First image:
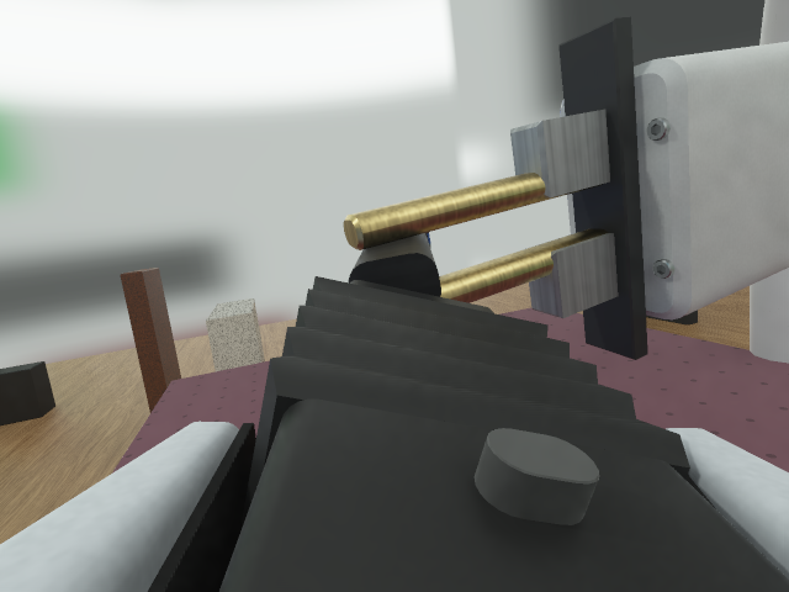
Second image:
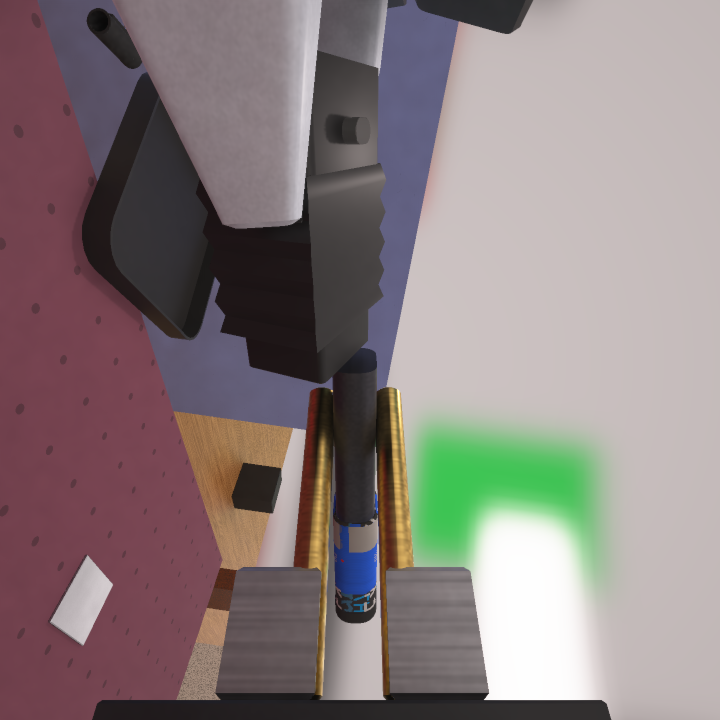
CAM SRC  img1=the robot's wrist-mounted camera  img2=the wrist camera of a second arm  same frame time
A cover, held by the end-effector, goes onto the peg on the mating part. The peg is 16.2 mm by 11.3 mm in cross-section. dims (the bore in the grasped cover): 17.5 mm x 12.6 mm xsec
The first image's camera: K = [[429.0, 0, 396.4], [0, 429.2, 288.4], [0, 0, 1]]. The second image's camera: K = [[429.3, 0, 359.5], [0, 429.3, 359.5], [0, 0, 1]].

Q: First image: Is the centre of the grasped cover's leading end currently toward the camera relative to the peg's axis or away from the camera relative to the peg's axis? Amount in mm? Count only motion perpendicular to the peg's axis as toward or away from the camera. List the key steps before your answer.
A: The first image: leading end at [409, 348], peg at [394, 288]
The second image: leading end at [312, 352], peg at [354, 359]
Let g be the gap along the axis, d the offset away from the first image's camera, and s the offset to the right in the first image
s ≈ 2.8 mm
In the first image it looks 10.5 mm out along the axis: 0.26 g + 0.96 d - 0.07 s = 10.5
In the second image it looks 1.9 mm out along the axis: 0.92 g + 0.09 d - 0.39 s = 1.9
Solving: g = 2.2 mm, d = 10.5 mm
Answer: Away, 10.5 mm

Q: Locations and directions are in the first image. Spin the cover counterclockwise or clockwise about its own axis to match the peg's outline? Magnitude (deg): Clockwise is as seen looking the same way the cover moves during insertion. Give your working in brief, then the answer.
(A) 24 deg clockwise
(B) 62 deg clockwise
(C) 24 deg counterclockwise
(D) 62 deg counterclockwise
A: Across its leading end, its midline runs from [337, 334] to [478, 361]
Matched to the peg, that would run from [338, 363] to [480, 333]
So it's rolled about 24° clockwise
Answer: C

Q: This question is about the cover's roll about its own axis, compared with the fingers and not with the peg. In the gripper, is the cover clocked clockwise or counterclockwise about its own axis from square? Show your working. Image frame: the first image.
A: Across its leading end, its midline runs from [337, 334] to [478, 361]
Square in the fingers, that would run from [336, 350] to [480, 346]
So it's rolled about 13° clockwise
Answer: Clockwise

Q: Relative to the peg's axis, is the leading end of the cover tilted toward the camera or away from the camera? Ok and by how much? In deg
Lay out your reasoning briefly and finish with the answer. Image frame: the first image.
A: Leading end at [409, 348]
30 mm back along its center line: [433, 453]
If it were straight, that would be at [412, 456]
The difference has a component of 2.9 px toward the camera
At about 7.78 px/mm, that's 2.9 / 7.78 = 0.4 mm
Its tail end leans asin(0.4 / 30) = 1° that way, so its leading end points away from the camera
Answer: Away, 1 deg
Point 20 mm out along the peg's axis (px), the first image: [391, 328]
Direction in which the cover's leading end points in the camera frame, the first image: [-0.06, -0.25, 0.97]
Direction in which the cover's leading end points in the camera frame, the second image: [0.00, 0.88, 0.48]
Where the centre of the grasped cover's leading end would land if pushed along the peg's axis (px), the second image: [312, 360]
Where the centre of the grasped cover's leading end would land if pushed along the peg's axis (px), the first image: [409, 343]
